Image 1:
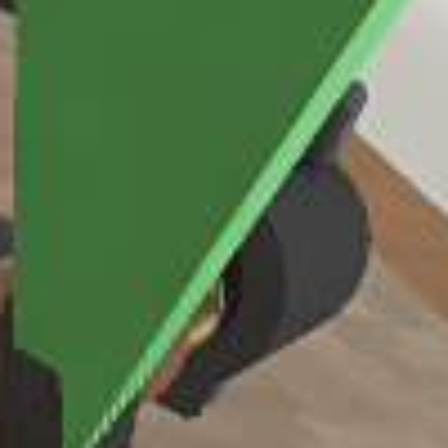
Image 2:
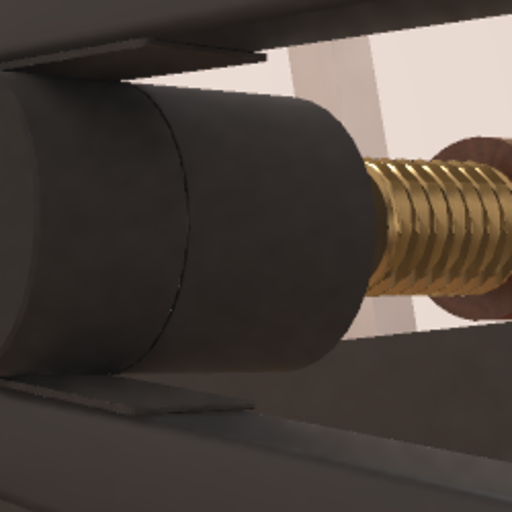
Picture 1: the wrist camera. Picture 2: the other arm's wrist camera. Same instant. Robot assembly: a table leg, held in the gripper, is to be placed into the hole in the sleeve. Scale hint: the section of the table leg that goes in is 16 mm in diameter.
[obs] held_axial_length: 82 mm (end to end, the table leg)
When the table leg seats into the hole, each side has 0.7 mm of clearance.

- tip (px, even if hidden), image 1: [168, 294]
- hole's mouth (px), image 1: [182, 280]
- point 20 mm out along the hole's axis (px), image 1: [120, 307]
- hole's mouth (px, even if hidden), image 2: [275, 234]
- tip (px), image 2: [339, 227]
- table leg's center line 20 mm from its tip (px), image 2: [473, 228]
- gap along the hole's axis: 10.4 mm
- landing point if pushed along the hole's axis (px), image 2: [263, 223]
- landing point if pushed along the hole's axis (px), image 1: [198, 280]
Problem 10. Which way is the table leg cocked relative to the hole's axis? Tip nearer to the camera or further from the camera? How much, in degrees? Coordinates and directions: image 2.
nearer, 1°
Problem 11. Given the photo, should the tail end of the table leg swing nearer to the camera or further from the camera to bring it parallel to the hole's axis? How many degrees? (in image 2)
nearer, 1°
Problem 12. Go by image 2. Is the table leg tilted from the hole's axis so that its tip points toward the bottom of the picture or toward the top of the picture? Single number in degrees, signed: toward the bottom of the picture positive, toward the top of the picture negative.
+1
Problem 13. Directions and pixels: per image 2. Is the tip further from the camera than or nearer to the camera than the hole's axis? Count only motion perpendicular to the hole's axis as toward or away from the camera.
further
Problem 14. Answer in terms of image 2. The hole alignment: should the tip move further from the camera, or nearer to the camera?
nearer
